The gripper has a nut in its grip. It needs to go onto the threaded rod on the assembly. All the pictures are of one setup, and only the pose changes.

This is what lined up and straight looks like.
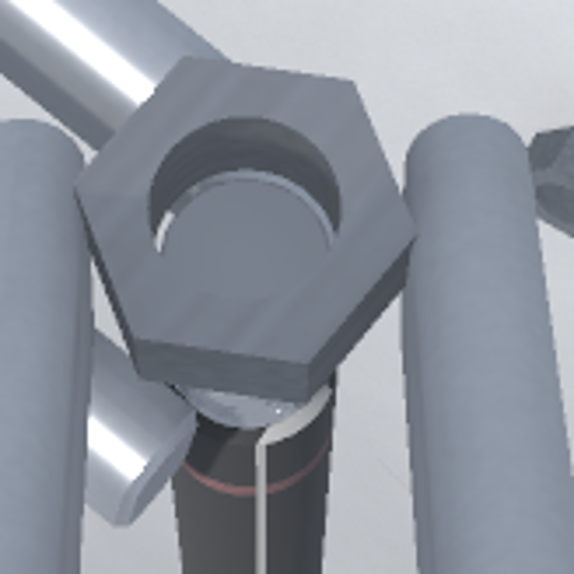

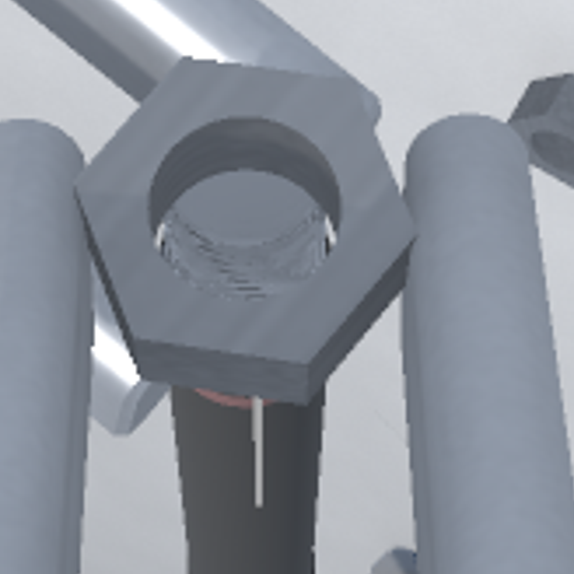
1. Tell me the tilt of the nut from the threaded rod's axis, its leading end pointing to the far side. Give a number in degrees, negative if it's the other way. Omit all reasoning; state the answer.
-1
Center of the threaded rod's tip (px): [243, 164]
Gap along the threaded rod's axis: 1.8 mm

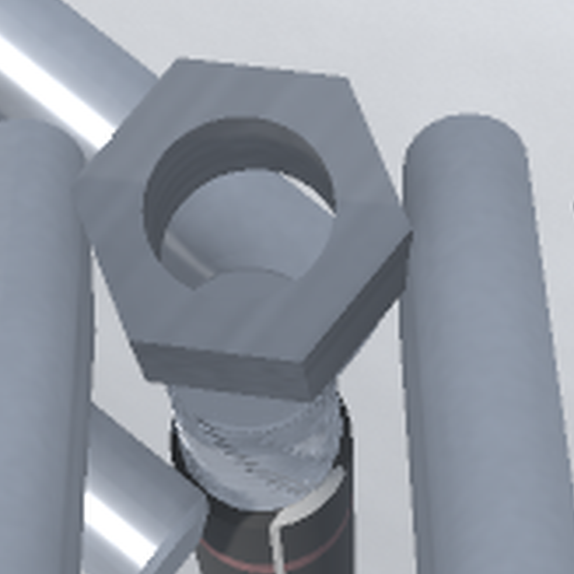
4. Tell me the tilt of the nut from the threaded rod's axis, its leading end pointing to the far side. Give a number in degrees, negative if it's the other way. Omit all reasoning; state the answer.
0
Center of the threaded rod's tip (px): [248, 348]
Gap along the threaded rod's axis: 0.9 mm

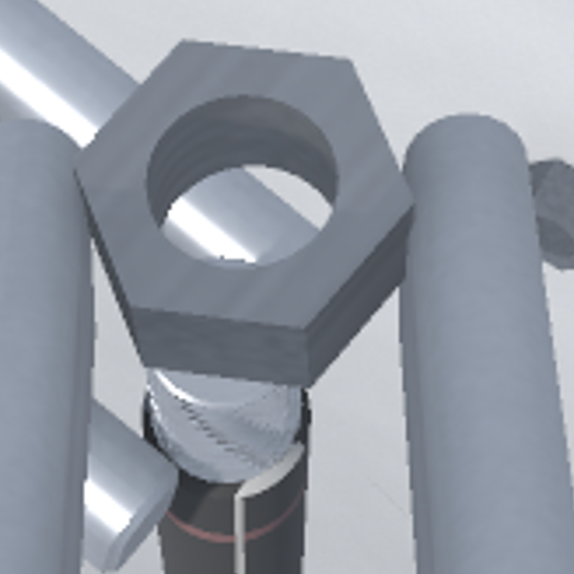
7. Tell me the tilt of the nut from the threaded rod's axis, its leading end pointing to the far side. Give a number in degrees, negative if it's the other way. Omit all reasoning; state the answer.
-7
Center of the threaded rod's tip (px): [222, 330]
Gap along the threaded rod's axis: 12.2 mm

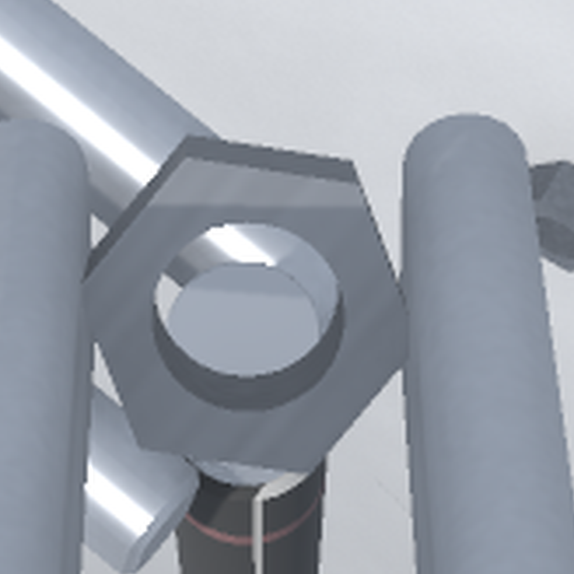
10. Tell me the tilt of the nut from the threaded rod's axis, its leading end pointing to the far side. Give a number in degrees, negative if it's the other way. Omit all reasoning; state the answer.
+29
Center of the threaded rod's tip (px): [243, 334]
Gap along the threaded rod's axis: 11.9 mm
